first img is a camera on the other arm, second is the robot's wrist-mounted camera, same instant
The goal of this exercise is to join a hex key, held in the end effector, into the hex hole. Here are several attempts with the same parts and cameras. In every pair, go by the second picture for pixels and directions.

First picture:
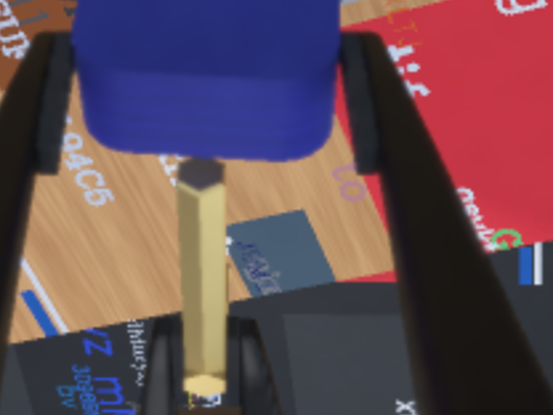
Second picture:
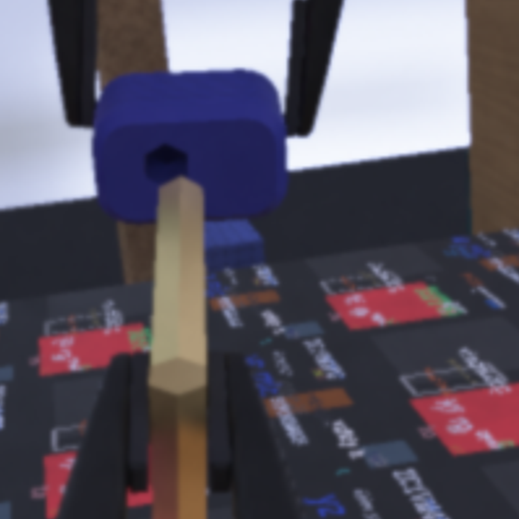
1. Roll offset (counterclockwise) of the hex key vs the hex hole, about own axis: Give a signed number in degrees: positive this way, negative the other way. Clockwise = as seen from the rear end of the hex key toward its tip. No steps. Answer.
-2

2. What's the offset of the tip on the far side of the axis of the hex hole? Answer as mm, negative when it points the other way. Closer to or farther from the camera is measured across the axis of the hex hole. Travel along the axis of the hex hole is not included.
-0.6

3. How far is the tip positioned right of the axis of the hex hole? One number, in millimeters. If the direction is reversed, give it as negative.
2.2

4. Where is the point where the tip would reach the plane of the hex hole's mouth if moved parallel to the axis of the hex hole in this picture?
(180, 162)

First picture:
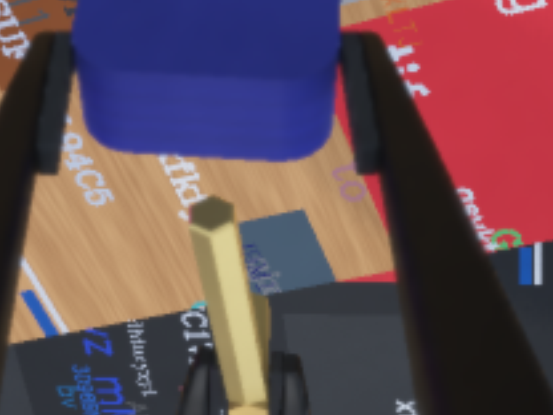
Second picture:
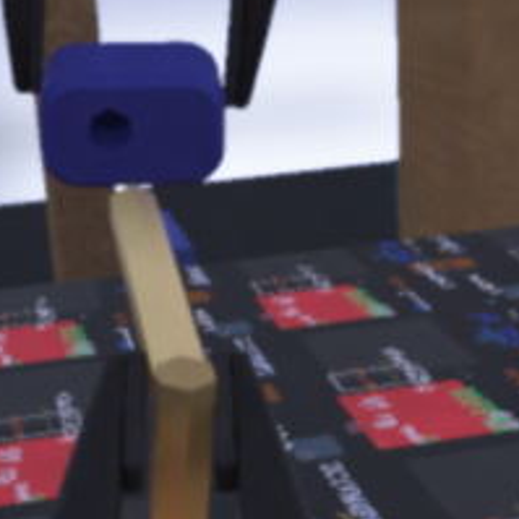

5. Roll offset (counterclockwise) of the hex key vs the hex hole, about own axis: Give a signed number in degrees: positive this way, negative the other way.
-3

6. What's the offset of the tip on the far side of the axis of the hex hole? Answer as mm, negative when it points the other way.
1.4

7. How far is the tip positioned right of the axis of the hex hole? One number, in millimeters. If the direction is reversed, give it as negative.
3.2

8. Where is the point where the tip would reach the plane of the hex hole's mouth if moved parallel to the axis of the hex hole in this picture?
(130, 138)
